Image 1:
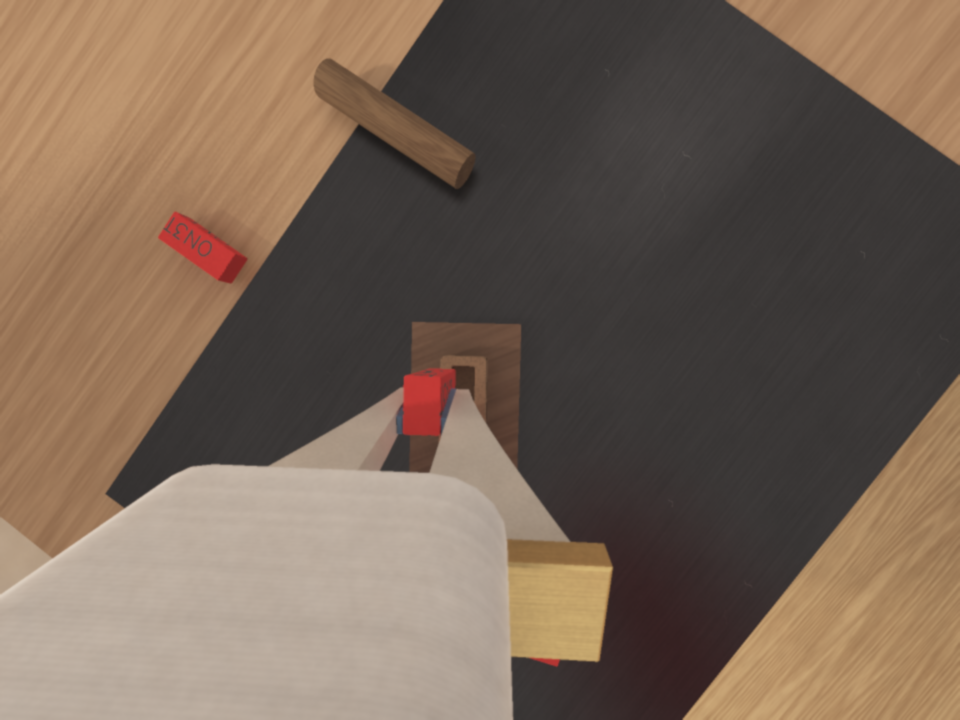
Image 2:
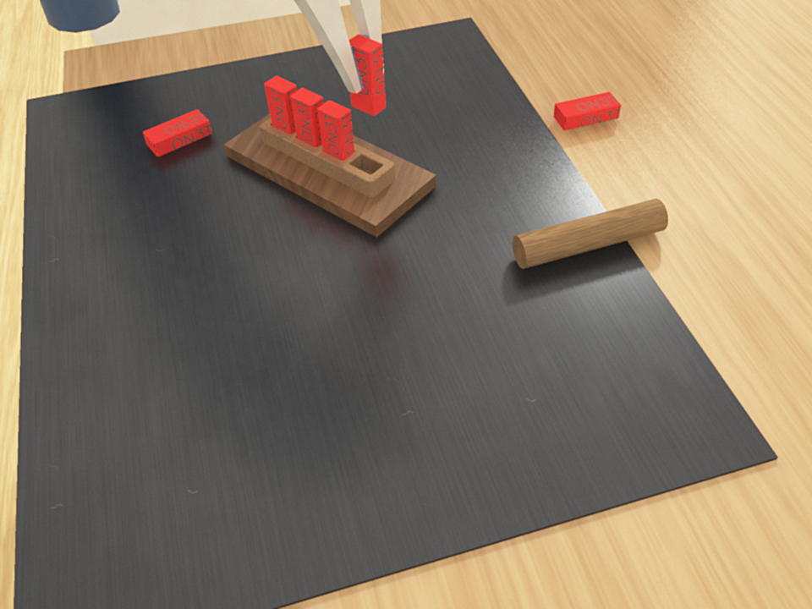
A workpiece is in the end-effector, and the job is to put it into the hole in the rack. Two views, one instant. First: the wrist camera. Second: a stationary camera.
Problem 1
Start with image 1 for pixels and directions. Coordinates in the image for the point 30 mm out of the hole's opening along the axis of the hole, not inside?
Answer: (458, 389)
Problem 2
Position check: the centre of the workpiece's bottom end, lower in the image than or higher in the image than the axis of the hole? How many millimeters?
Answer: higher, 1.1 mm
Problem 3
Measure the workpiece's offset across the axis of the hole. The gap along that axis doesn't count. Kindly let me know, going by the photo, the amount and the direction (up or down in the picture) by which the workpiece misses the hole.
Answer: Up, 1.1 mm
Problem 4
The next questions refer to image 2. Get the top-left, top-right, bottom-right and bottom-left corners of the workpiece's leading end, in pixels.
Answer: (350, 105), (363, 96), (386, 107), (374, 116)
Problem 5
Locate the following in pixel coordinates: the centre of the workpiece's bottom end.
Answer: (368, 106)
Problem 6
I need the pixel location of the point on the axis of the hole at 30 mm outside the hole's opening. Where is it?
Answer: (362, 128)
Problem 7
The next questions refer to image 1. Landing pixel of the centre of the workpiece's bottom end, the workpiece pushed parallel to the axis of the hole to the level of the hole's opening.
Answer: (452, 382)
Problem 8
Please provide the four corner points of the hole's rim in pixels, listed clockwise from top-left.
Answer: (451, 365), (475, 366), (474, 402), (451, 401)
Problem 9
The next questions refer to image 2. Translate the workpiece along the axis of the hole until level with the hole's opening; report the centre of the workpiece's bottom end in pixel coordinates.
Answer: (372, 159)
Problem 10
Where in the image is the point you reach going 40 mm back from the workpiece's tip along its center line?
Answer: (364, 52)
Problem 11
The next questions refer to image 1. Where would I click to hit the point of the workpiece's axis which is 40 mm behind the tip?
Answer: (425, 403)
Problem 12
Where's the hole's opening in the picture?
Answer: (463, 384)
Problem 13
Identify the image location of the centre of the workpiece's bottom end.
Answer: (441, 390)
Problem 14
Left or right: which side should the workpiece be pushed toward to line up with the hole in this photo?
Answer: right
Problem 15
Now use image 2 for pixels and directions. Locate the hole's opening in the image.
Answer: (365, 163)
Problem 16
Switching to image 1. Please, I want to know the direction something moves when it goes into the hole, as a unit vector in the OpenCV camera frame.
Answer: [0.04, -0.03, 1.00]
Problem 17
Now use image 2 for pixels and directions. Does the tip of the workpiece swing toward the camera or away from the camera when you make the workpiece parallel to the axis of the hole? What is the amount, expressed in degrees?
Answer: 0.0°
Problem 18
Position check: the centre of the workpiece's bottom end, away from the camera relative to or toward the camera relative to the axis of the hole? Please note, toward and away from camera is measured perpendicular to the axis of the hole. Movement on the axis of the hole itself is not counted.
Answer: away
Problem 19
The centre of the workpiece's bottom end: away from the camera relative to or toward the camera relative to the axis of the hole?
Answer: away
